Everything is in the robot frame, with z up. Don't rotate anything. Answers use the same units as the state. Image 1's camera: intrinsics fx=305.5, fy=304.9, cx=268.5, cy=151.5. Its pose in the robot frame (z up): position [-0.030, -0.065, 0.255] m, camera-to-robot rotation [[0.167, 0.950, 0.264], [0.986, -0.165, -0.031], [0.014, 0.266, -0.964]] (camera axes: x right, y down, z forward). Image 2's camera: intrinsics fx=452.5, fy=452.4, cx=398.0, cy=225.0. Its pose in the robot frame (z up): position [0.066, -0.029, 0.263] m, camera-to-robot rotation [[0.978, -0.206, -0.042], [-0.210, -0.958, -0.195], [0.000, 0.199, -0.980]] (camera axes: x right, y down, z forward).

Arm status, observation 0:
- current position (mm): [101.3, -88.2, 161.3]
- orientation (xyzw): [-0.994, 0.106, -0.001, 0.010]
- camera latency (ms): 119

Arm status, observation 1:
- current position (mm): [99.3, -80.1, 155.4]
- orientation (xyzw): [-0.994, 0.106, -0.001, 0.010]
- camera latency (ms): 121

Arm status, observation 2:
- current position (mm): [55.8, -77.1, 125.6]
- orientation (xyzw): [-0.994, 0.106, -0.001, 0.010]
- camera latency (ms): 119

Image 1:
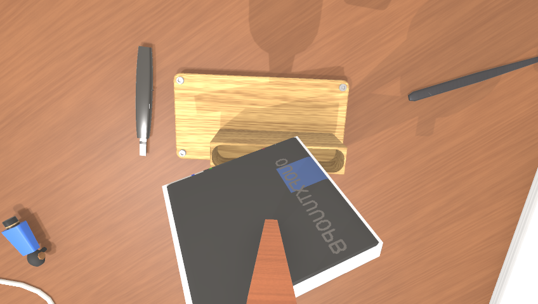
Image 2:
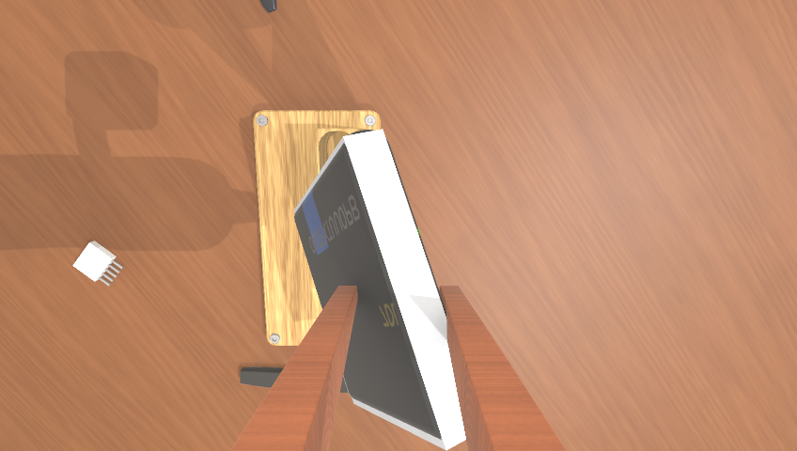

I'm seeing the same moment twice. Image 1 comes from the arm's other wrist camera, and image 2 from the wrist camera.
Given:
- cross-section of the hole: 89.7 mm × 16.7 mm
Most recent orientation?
[-0.994, 0.106, -0.001, 0.010]
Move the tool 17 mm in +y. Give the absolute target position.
[55.8, -60.1, 125.6]
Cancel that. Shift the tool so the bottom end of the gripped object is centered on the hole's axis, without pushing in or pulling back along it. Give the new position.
[61.3, -50.6, 125.6]
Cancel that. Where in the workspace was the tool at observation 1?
[99.3, -80.1, 155.4]
